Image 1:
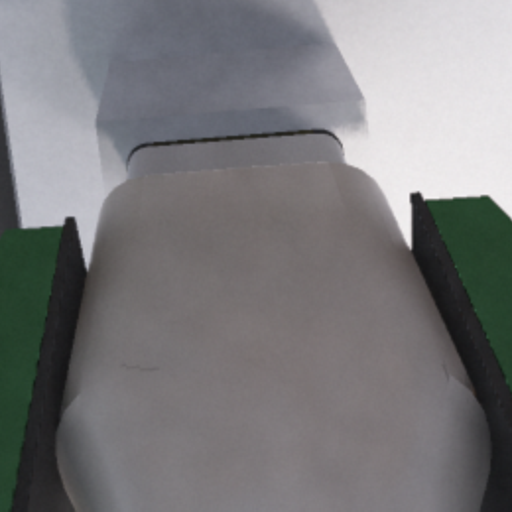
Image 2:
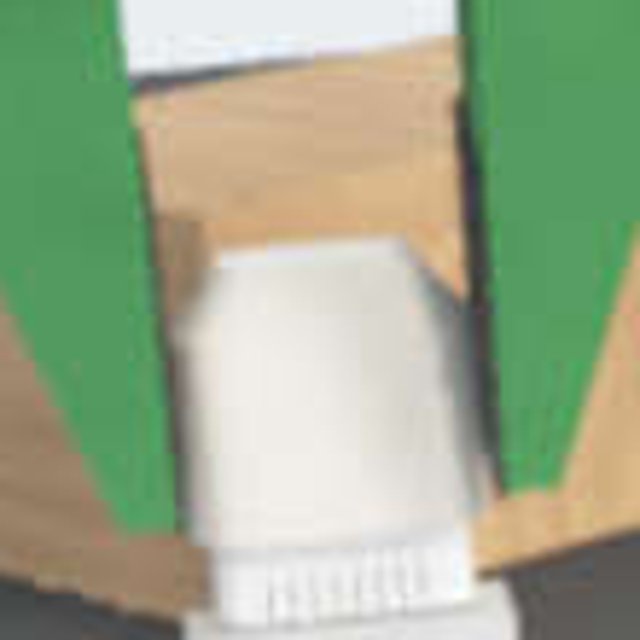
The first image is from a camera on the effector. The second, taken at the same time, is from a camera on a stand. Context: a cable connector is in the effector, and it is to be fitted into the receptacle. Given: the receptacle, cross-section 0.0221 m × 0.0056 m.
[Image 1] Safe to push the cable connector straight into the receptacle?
Yes. It's lined up and straight, so push it straight in.
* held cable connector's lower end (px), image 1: (234, 162)
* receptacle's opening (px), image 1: (234, 162)
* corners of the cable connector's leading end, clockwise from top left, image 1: (126, 147), (339, 130), (344, 178), (132, 194)
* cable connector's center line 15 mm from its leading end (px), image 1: (250, 298)
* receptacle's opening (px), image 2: (347, 612)
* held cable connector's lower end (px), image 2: (347, 610)
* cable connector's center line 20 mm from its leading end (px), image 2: (324, 380)
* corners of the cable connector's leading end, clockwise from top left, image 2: (219, 616), (470, 589), (475, 605), (222, 631)
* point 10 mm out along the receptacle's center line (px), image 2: (336, 498)
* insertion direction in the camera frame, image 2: [0.06, 0.94, 0.35]
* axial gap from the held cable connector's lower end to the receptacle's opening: 0.2 mm
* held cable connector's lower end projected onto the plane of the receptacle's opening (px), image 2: (347, 612)
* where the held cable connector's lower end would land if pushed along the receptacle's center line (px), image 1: (234, 161)
